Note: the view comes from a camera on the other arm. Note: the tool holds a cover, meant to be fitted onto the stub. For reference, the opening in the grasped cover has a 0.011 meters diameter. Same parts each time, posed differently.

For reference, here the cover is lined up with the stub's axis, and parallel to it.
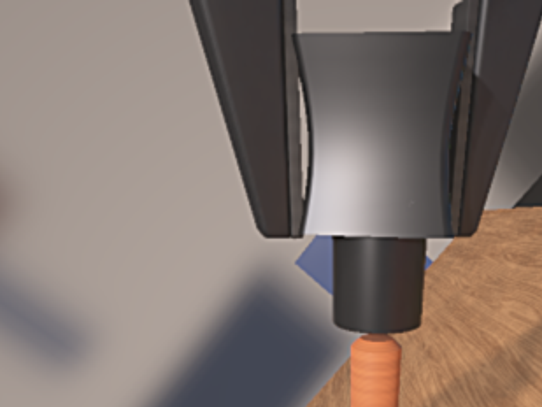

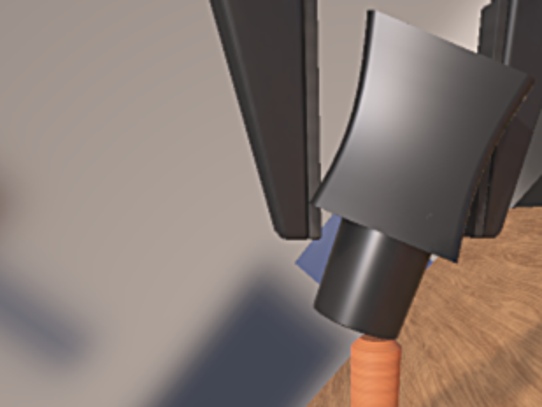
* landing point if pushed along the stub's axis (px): (355, 340)
